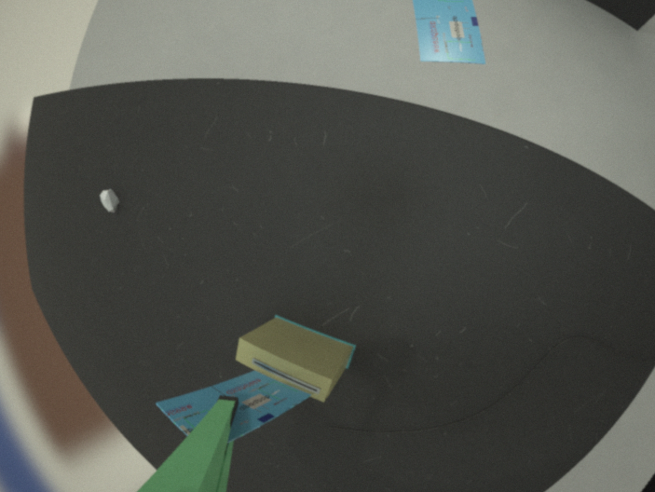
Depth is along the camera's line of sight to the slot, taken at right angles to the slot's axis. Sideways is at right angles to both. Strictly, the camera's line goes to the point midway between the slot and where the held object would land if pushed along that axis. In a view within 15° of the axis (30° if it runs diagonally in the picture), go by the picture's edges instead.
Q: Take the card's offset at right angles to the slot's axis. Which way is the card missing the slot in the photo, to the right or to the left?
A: It's missing it to the right.

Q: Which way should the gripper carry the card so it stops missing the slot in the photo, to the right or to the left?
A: It should carry it to the left.

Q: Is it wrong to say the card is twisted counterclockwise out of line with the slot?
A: No

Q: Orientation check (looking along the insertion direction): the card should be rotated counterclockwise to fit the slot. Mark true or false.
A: False

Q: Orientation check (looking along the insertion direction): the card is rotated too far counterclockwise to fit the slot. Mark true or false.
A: True

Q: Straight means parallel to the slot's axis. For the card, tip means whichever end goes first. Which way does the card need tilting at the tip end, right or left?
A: Left

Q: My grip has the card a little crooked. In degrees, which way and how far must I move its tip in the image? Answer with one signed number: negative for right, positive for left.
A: 13°
